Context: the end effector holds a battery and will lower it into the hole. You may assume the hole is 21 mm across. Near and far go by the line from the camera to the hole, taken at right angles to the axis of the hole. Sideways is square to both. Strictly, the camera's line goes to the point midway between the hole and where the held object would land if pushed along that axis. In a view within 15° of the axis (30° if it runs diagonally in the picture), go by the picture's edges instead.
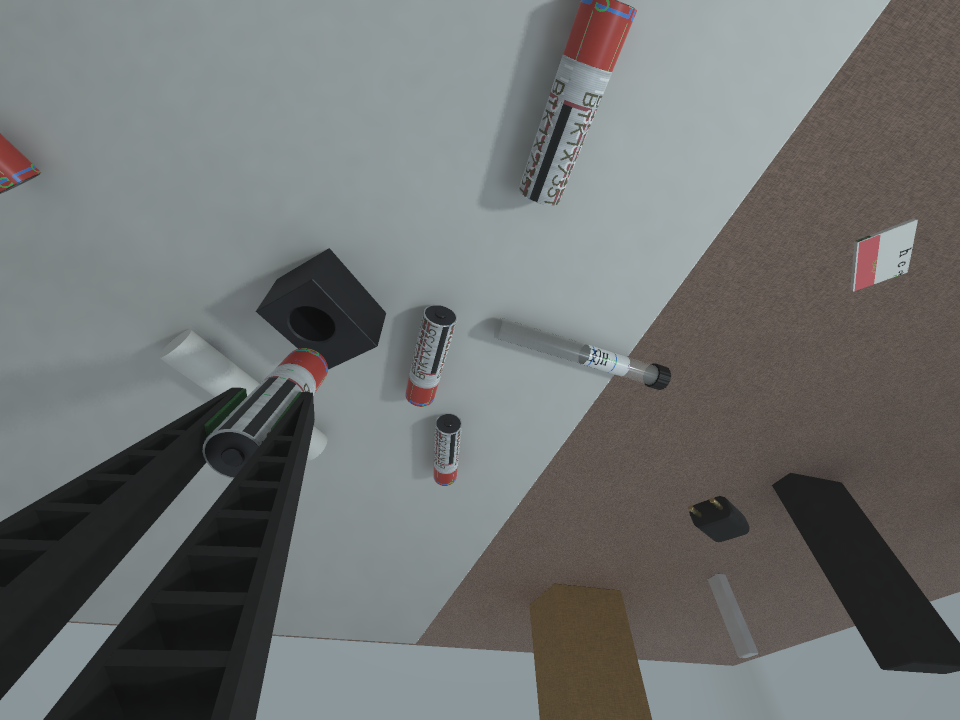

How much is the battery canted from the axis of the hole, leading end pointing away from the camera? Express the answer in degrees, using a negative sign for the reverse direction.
18
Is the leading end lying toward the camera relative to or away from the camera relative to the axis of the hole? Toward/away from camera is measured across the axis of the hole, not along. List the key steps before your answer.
Leading end at (307, 366), hole at (311, 325)
Gap along the axis ≈ 22.5 mm
Pushed straight in, it lands at (321, 334)
Its miss has a component of 5.1 px away from the camera
Scale that way ≈ 1.53 px/mm
Offset = 5.1 / 1.53 = 3.3 mm
So: Away
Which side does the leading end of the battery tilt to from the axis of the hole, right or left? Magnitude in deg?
Right, 8°
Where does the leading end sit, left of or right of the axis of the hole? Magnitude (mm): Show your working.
Leading end at (307, 366), hole at (311, 325)
Gap along the axis ≈ 22.5 mm
Pushed straight in, it lands at (321, 334)
Its miss has a component of 12.3 px right
Scale that way ≈ 2.24 px/mm
Offset = 12.3 / 2.24 = 5.5 mm
So: Right, 5.5 mm
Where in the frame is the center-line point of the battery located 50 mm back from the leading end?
(256, 428)
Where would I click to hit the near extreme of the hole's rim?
(318, 310)
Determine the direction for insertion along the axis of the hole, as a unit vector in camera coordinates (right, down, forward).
[-0.01, -0.68, 0.74]
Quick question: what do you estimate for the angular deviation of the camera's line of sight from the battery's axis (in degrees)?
31°
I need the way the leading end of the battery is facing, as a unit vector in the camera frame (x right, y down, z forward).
[-0.05, -0.39, 0.92]
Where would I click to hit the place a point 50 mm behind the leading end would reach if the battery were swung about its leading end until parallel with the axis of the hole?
(265, 463)
